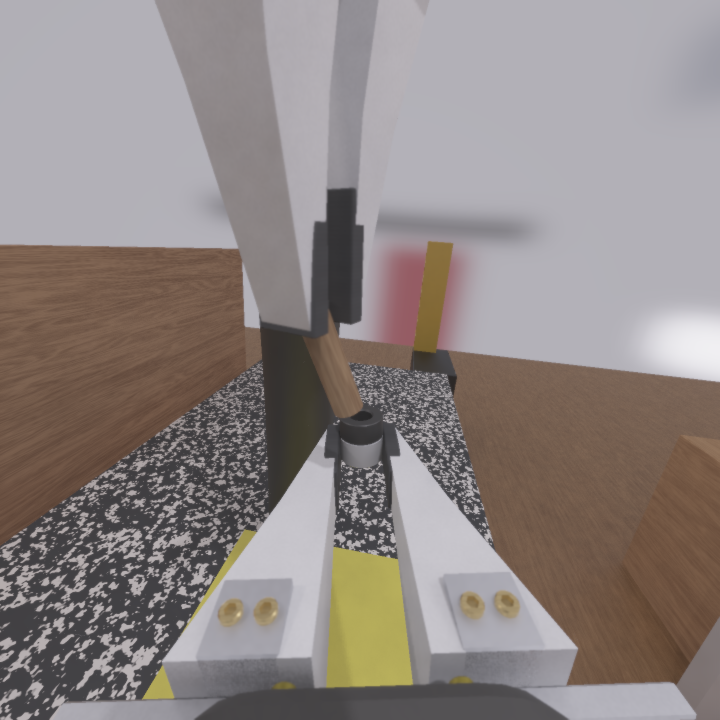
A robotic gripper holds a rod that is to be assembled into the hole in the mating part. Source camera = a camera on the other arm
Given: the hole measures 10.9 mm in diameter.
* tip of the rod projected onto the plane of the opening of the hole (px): (350, 467)
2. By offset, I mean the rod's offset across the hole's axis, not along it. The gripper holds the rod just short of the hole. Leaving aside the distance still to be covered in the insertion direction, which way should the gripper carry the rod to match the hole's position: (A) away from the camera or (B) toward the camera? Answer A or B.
A
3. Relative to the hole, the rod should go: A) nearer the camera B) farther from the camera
B
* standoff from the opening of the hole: 24.9 mm
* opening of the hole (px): (361, 414)
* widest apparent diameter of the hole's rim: 22 px
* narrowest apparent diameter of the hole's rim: 11 px
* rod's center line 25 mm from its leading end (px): (324, 345)
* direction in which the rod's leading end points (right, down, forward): [0.30, 0.87, 0.40]
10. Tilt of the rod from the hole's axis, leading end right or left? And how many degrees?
right, 16.5 deg
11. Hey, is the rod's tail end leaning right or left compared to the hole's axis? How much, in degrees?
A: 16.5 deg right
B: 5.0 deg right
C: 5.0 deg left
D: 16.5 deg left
D
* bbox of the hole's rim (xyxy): [350, 409, 371, 420]
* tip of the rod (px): (348, 408)
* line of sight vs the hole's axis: 61.4 deg
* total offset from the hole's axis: 41.3 mm
